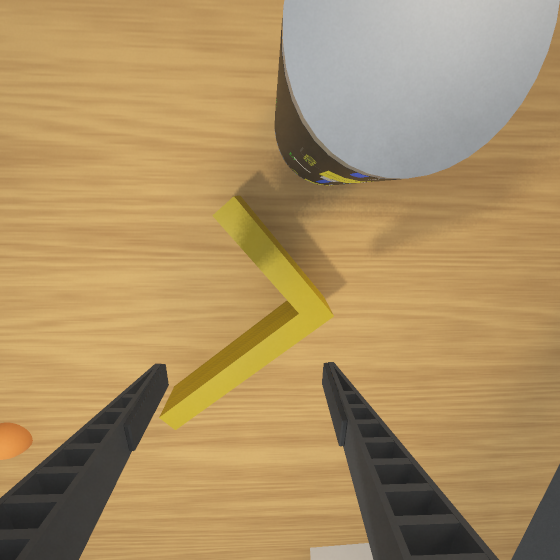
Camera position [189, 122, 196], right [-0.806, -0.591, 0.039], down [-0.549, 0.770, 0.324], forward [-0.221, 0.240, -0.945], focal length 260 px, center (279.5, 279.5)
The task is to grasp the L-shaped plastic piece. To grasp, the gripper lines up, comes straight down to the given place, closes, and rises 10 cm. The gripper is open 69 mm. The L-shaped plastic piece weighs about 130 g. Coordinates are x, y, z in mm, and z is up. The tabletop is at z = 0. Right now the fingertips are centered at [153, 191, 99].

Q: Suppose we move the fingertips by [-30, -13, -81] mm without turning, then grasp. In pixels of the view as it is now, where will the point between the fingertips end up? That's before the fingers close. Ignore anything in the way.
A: [297, 309]

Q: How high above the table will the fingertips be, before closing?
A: 18 mm

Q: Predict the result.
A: It's held firmly, and lifts cleanly.

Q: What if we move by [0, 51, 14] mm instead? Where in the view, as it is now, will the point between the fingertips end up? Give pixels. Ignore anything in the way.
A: [179, 472]

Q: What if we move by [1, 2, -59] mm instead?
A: [250, 316]
